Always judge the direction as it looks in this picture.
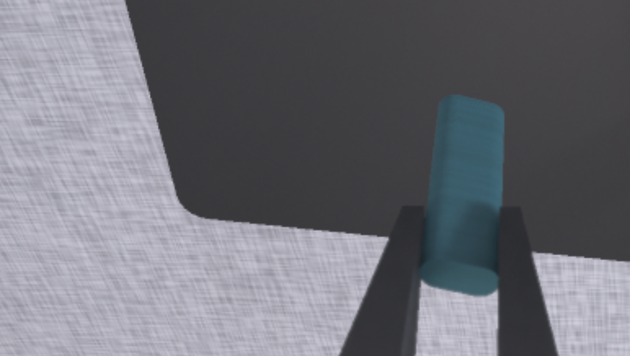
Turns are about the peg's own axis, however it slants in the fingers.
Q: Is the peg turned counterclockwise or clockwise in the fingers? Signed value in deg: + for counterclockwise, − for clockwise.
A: -15.4
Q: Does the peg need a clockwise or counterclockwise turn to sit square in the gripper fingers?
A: counterclockwise
